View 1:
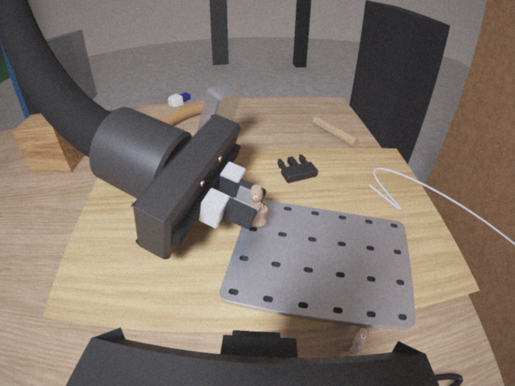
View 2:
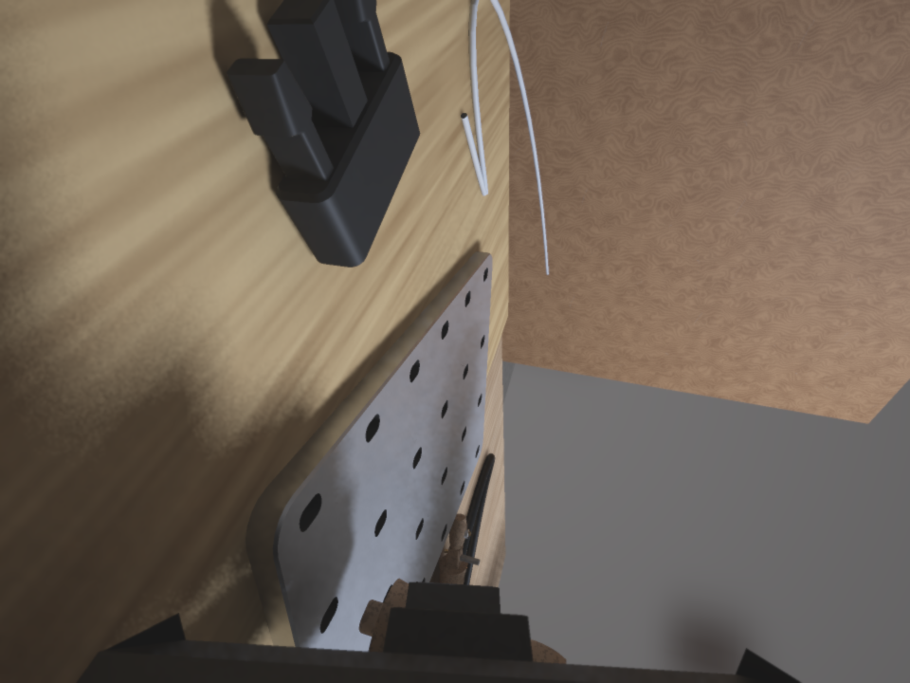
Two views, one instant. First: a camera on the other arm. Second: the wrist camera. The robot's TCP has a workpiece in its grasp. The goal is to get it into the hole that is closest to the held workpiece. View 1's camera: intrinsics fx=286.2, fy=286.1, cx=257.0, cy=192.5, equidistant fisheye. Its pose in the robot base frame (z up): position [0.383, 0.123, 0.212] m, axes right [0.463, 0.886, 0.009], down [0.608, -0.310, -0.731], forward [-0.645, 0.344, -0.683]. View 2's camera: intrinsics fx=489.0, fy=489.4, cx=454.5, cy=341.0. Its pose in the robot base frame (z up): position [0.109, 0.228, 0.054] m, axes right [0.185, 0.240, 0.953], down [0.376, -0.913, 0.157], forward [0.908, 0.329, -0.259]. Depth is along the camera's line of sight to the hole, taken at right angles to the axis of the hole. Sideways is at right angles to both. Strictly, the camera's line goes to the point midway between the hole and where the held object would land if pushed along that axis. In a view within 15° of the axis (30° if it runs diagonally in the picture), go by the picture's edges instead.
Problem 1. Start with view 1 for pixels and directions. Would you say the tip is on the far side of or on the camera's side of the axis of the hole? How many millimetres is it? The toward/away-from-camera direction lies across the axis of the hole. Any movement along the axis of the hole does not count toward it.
camera's side, 0.6 mm

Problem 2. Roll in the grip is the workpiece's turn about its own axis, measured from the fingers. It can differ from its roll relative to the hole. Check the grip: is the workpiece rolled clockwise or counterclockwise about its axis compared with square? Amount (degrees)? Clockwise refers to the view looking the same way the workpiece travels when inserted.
counterclockwise, 13.6 degrees

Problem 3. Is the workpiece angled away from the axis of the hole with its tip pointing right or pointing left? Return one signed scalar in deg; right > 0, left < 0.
-0.9

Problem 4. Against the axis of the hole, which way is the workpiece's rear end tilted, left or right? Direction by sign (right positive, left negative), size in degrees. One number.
0.9

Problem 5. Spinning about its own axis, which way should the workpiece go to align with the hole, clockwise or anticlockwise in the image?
It should go clockwise.

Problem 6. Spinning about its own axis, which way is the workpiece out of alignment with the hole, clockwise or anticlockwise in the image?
It's out anticlockwise.

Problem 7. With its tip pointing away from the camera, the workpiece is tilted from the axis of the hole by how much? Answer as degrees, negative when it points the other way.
0.4

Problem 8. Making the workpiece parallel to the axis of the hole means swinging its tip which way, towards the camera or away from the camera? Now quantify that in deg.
towards, 0.4 degrees

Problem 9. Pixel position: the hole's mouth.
[252, 229]

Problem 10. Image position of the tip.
[255, 224]

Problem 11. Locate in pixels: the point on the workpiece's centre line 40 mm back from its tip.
[256, 192]

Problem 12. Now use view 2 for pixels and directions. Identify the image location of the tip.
[365, 615]

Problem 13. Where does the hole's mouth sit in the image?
[329, 614]

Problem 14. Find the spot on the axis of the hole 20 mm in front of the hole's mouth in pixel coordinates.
[409, 641]

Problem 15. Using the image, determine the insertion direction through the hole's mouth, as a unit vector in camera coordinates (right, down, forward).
[-0.95, -0.16, 0.26]

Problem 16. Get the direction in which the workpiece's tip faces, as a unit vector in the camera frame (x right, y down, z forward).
[-0.96, -0.15, 0.24]

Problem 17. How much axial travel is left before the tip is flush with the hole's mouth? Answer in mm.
8.1 mm

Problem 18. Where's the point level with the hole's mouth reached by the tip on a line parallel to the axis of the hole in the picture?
[334, 605]

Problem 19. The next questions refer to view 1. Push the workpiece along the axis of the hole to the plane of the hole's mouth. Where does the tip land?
[255, 229]

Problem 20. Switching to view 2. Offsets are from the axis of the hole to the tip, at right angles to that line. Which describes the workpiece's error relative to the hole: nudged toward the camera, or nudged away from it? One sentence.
It's nudged away from the camera.

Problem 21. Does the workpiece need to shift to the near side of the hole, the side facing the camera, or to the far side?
near
